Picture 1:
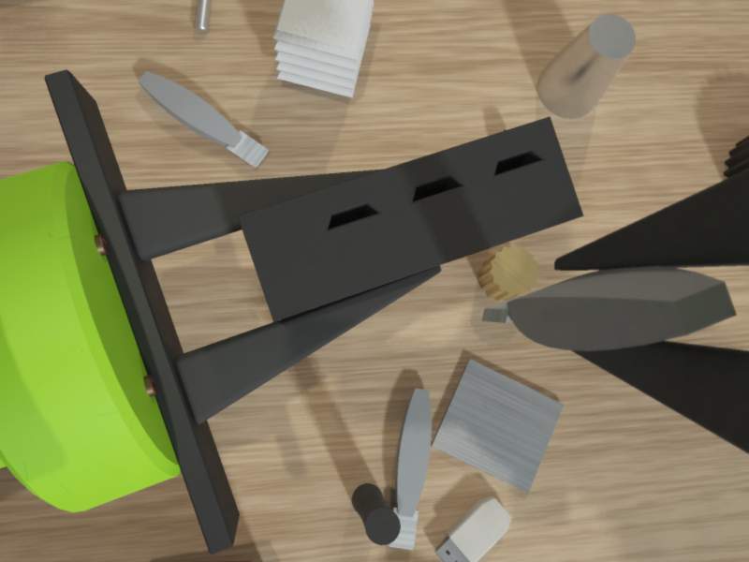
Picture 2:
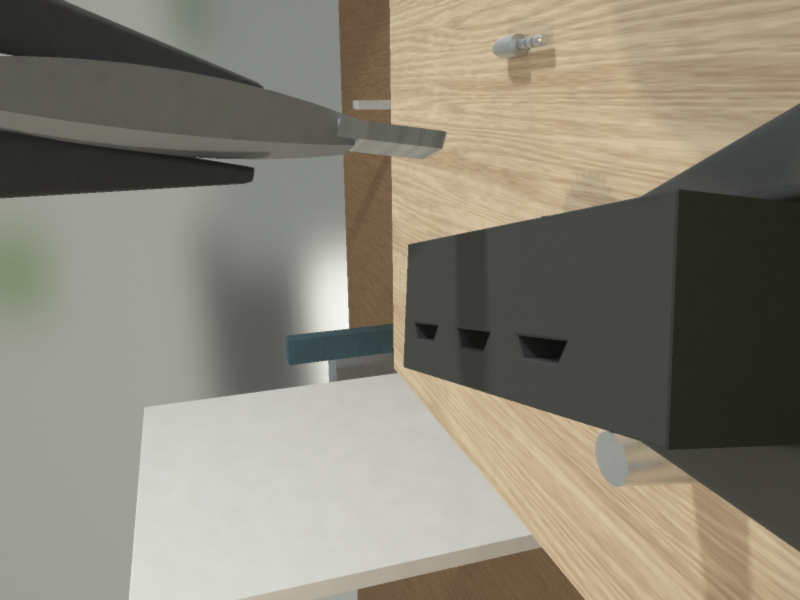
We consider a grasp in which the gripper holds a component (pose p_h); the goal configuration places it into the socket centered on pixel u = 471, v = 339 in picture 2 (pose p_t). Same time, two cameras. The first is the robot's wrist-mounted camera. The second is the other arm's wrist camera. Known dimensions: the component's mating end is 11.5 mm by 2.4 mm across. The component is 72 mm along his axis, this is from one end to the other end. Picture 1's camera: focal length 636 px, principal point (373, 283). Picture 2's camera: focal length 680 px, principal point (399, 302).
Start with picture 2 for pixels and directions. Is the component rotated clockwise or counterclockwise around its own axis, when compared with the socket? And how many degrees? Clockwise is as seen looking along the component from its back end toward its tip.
Counterclockwise, 1°
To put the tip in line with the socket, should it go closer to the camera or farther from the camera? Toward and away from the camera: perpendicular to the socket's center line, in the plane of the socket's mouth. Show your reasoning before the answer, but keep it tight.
Picture 2: tip at (433, 147), socket at (471, 339)
Picture 1: tip at (502, 307), socket at (435, 187)
Let g be the gap along the axis, d the offset away from picture 2's camera, and s the offset downward in picture 2
s ≈ -30.3 mm
In picture 2 it looks 6.7 mm out along the axis: 0.91 g + 0.42 d + 0.06 s = 6.7
In picture 1 it looks -5.8 mm out along the axis: 0.28 g + 0.85 d + 0.45 s = -5.8
Solving: g = 6.0 mm, d = 7.2 mm
=> Closer
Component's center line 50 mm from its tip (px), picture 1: (610, 307)
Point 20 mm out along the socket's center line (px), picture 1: (456, 169)
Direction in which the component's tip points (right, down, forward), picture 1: [-0.12, 0.04, 0.99]
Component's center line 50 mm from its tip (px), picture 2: (99, 106)
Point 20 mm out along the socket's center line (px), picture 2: (350, 336)
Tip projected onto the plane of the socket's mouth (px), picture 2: (468, 151)
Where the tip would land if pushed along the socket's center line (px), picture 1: (493, 307)
